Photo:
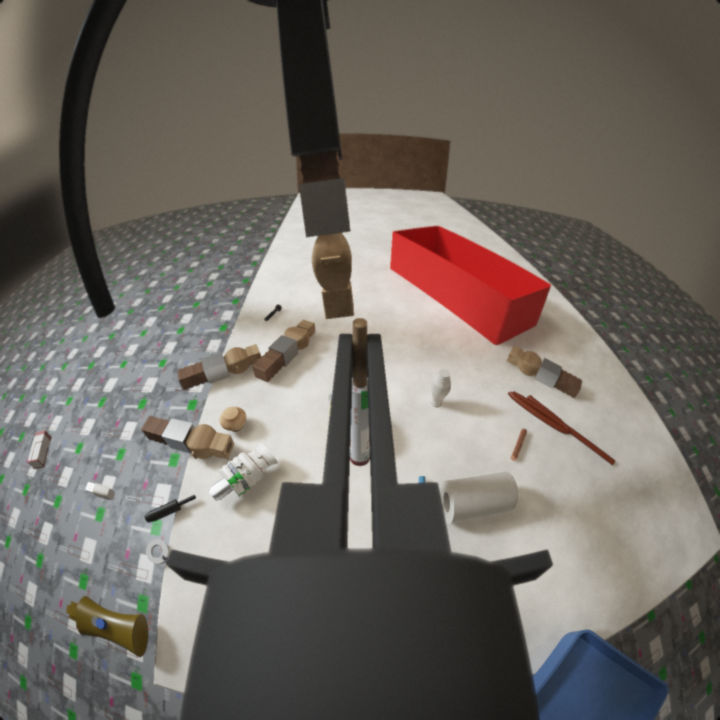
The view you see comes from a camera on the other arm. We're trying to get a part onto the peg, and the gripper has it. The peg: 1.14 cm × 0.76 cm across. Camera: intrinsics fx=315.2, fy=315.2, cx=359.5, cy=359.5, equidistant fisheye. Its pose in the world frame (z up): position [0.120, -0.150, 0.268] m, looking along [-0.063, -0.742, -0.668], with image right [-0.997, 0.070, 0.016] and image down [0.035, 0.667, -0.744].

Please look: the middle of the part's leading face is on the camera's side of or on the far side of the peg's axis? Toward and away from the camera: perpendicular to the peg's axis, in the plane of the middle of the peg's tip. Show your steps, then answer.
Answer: Leading end at (340, 312), peg at (360, 321)
Gap along the axis ≈ 2.0 mm
Pushed straight on, it lands at (340, 316)
Its miss has a component of 5.4 px away from the camera
Scale that way ≈ 0.71 px/mm
Offset = 5.4 / 0.71 = 7.6 mm
So: far side

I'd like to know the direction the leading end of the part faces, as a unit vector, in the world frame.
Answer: [-0.11, 0.28, -0.96]

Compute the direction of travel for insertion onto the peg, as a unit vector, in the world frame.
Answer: [0.00, 0.22, -0.97]

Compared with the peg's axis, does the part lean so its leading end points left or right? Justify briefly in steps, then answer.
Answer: Leading end at (340, 312)
50 mm back along its center line: (327, 216)
If it were straight, that would be at (338, 216)
The difference has a component of 11.1 px left
At about 2.07 px/mm, that's 11.1 / 2.07 = 5.4 mm
Its back end leans asin(5.4 / 50) = 6° that way, so its leading end points right
So: right

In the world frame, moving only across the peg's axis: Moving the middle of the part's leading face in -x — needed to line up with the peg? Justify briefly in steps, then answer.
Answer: Move right ≈ 10.0 mm, along [-1.00, 0.04, 0.01]
Move away from the camera ≈ -7.6 mm, along [-0.04, -0.97, -0.22]
x: 10.0 × -1.0 + -7.6 × -0.04 = -9.7 mm
So: yes

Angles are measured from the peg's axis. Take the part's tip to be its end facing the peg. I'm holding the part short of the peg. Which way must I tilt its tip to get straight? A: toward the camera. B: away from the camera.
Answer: B
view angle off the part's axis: 73°
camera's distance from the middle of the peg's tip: 16.0 cm
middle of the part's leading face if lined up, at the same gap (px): (360, 317)
